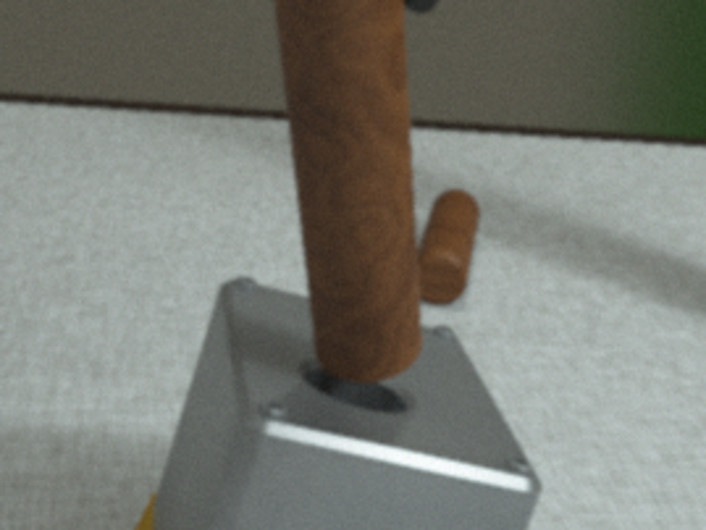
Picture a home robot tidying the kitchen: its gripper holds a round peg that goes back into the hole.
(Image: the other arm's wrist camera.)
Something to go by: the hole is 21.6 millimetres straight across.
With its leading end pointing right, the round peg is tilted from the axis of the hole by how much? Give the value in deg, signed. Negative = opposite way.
16

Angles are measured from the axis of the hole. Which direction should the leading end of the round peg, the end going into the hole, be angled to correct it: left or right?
left

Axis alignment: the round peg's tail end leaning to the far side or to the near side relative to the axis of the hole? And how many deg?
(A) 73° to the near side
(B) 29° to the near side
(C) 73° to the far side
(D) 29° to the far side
B

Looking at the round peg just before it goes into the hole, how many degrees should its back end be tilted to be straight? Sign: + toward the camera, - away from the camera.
-29°

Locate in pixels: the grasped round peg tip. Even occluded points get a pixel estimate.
(369, 350)

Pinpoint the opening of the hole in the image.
(357, 385)

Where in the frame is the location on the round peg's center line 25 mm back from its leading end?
(360, 255)

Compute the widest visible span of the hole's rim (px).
107

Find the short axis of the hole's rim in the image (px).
36

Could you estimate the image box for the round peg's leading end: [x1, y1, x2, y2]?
[325, 320, 412, 382]

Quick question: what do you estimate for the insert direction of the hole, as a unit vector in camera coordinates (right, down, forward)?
[-0.31, 0.94, 0.17]

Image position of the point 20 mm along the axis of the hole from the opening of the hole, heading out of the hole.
(387, 292)

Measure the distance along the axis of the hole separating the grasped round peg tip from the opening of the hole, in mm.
7.5

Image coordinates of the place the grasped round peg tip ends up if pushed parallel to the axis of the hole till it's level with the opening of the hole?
(357, 385)

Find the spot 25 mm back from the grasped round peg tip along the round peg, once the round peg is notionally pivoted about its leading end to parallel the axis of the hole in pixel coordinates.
(407, 234)
